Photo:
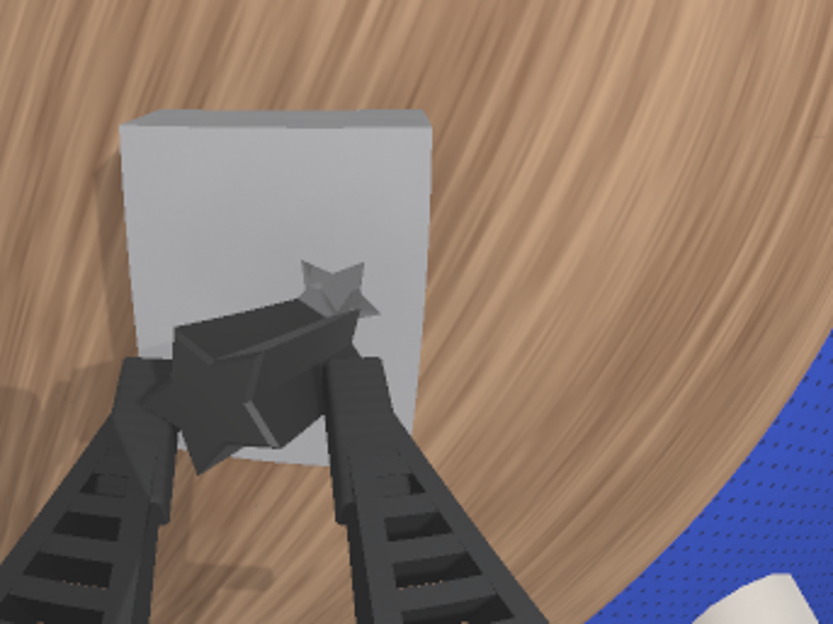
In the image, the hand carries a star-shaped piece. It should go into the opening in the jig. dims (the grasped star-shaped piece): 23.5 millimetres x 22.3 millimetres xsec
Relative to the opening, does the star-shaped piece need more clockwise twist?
No.
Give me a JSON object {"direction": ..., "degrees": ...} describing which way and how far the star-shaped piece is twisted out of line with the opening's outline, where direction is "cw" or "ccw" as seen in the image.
{"direction": "cw", "degrees": 3}
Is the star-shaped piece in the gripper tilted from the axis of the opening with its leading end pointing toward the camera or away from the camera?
away
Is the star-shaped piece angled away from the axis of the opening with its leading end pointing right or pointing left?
right
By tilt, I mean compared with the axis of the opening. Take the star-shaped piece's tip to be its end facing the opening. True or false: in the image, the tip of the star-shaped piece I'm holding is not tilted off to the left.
True
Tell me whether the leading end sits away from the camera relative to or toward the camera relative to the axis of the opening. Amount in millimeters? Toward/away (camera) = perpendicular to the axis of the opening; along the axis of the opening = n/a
away, 4 mm
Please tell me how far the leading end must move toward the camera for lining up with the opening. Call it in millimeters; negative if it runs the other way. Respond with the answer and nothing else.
4
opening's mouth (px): [332, 299]
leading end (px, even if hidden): [323, 346]
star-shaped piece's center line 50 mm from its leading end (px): [213, 400]
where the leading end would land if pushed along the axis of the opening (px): [329, 314]
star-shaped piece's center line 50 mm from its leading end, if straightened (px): [286, 507]
